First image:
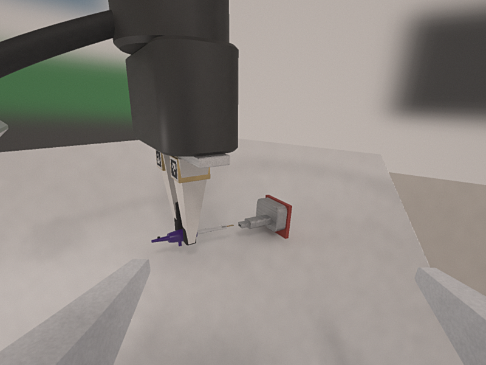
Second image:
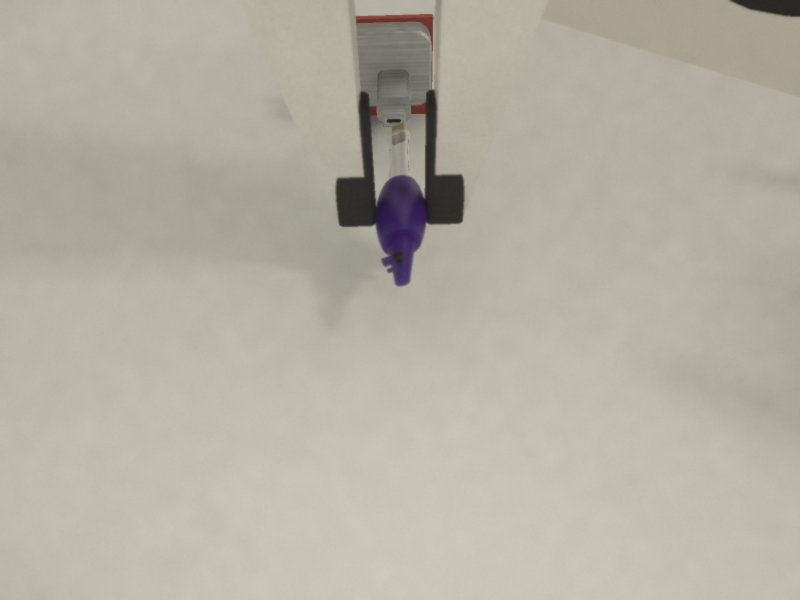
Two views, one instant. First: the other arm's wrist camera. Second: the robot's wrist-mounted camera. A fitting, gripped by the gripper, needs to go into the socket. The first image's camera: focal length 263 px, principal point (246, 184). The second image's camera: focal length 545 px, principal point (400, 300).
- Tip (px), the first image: (232, 225)
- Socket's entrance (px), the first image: (239, 225)
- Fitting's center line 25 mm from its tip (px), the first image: (208, 230)
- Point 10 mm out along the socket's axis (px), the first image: (230, 227)
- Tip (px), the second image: (398, 125)
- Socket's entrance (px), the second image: (393, 121)
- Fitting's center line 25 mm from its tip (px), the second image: (399, 166)
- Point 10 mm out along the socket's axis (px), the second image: (394, 135)
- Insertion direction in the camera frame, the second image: [-0.01, -0.67, 0.74]
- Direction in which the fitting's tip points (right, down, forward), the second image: [-0.01, -0.67, 0.74]
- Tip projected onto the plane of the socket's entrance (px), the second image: (398, 113)
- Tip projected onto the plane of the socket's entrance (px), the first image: (240, 223)

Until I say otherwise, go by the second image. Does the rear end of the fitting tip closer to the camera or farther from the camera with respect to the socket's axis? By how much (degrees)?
0°

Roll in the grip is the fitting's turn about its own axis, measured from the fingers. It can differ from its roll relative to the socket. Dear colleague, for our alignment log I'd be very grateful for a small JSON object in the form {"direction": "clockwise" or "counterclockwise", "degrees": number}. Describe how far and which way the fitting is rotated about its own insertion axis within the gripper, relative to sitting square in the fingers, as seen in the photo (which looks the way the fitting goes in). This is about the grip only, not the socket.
{"direction": "counterclockwise", "degrees": 20}

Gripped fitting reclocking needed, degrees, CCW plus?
-20°

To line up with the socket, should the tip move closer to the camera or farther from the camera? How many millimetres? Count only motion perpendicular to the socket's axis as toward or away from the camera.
2 mm farther

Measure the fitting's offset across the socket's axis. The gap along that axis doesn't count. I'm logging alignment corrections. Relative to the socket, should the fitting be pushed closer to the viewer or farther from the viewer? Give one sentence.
It should be pushed farther from the viewer.

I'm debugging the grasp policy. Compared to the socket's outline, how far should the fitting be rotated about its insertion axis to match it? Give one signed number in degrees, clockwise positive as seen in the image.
20°
